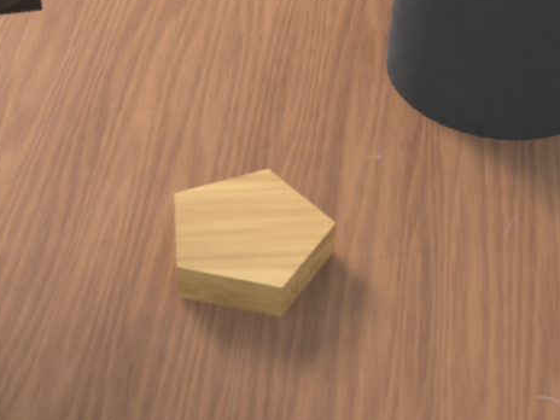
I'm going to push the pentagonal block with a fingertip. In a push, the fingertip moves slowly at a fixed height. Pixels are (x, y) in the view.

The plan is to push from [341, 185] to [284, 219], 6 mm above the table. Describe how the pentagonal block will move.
It slides along with almost no turn.

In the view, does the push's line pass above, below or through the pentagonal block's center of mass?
Through it

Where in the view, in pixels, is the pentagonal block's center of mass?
[247, 241]

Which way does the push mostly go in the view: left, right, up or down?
left
